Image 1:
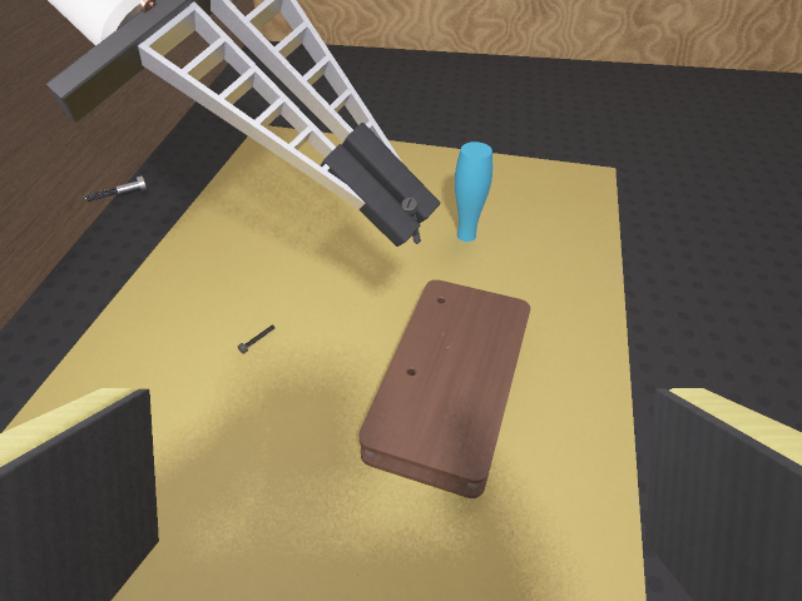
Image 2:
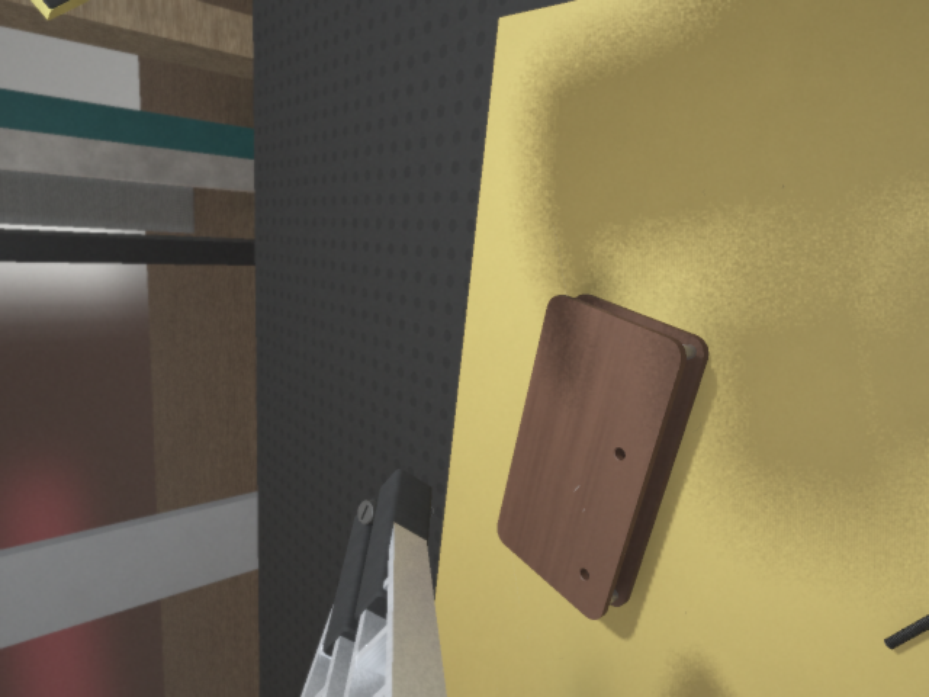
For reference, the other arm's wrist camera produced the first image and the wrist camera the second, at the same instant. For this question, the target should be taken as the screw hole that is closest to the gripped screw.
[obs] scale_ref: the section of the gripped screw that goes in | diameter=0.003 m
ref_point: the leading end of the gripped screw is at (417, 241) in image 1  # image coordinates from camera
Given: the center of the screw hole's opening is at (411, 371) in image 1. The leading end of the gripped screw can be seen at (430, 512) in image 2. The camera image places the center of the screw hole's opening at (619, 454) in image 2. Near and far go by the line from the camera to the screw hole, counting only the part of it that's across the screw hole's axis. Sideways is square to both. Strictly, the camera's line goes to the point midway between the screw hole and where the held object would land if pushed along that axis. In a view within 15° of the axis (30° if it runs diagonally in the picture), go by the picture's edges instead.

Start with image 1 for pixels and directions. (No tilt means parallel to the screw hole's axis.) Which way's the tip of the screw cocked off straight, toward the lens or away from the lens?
Away
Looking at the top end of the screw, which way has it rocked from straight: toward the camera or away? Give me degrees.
Toward the camera, 16°
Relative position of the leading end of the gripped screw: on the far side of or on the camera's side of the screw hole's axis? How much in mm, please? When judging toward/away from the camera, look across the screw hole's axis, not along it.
far side, 0.3 mm
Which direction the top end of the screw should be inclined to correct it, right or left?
It should be inclined to the right.
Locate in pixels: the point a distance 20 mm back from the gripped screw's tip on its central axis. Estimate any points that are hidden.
(410, 209)
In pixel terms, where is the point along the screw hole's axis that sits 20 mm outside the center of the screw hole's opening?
(412, 346)
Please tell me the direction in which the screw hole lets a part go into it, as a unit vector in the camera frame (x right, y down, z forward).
[-0.01, 0.69, 0.73]
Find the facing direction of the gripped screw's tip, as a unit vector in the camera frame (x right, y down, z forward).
[0.14, 0.45, 0.88]
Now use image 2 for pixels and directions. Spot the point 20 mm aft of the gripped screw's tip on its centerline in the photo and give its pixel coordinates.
(375, 512)
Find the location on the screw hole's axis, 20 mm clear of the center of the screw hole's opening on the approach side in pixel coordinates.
(583, 465)
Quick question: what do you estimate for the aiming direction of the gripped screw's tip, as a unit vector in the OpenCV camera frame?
[0.64, 0.20, 0.74]
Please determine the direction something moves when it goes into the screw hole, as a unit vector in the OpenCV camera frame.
[0.77, -0.07, 0.64]
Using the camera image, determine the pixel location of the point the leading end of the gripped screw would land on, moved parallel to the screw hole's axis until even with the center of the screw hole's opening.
(617, 454)
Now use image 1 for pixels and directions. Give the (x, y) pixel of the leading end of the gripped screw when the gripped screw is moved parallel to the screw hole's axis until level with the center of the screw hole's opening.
(413, 371)
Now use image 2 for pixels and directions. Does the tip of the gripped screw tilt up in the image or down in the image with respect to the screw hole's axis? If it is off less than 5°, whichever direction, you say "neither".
down
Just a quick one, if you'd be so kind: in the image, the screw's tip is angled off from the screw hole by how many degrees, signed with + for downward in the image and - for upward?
+11°
